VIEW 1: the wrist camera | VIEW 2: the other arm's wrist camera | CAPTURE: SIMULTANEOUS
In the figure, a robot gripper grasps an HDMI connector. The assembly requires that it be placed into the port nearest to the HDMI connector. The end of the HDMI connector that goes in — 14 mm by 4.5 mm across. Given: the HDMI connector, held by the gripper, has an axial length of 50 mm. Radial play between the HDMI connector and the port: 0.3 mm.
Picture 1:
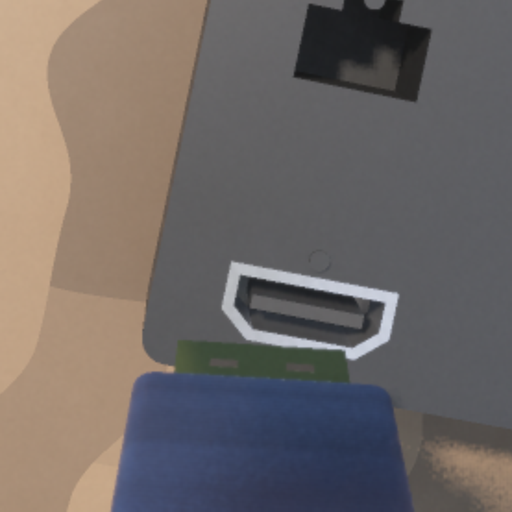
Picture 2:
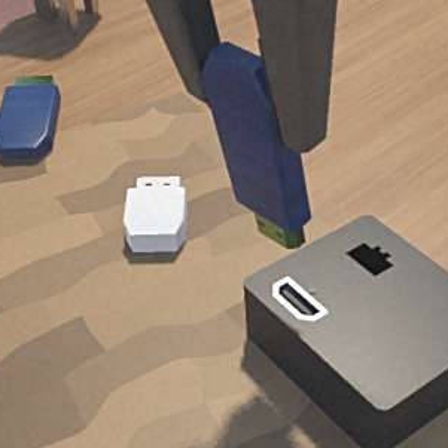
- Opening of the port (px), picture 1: (307, 313)
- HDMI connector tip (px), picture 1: (259, 368)
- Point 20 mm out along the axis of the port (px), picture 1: (327, 367)
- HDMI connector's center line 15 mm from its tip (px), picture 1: (260, 455)
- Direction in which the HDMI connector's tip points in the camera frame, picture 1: [-0.03, -0.23, 0.97]
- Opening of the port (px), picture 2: (296, 300)
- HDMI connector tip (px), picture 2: (279, 235)
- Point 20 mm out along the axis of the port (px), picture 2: (297, 242)
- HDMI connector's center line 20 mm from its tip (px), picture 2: (265, 174)
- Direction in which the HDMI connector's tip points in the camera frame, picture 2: [0.12, 0.56, 0.82]
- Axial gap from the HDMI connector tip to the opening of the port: 19.2 mm
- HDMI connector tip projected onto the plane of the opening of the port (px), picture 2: (280, 291)
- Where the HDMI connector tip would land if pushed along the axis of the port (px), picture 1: (249, 316)
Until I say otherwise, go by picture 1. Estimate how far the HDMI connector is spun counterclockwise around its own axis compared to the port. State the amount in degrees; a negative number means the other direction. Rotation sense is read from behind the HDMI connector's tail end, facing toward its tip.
+8
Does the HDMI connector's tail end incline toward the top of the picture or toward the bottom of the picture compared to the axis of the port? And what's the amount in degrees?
10° down
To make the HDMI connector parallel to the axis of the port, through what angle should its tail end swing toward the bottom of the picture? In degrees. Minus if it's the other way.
-10
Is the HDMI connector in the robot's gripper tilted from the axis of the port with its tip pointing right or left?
Right
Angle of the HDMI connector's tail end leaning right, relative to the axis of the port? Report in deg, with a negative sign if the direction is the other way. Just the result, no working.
-3
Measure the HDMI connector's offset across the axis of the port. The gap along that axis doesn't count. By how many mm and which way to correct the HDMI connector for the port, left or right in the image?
5.7 mm right
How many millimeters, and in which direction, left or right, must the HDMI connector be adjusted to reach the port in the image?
5.7 mm, right
